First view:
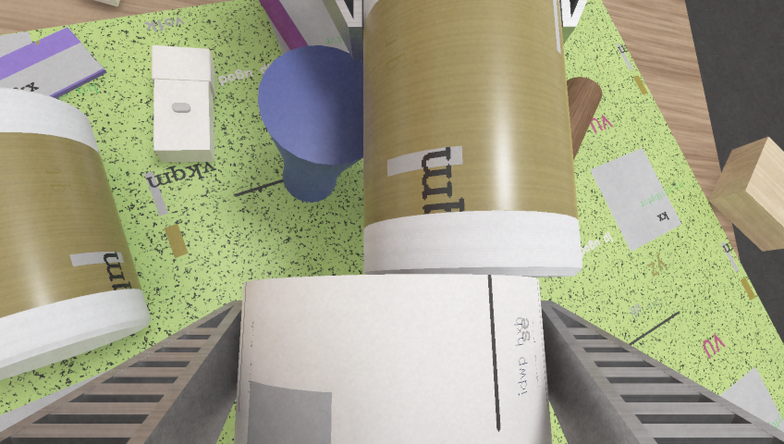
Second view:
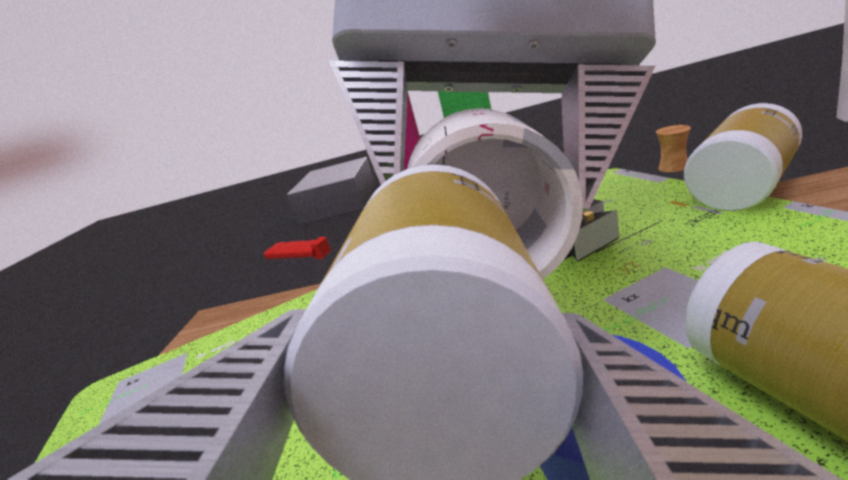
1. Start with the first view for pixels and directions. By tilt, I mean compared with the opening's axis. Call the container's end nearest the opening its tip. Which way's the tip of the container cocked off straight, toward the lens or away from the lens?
Away
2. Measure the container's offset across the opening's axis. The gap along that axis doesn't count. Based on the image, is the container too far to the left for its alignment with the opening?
No
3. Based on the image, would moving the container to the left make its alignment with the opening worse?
No
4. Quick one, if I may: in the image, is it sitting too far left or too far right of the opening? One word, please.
right
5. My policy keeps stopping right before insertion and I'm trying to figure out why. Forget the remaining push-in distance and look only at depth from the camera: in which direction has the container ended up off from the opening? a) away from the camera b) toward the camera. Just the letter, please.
a
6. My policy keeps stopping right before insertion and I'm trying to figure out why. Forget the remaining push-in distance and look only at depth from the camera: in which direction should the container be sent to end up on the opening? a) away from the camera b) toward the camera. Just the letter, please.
b
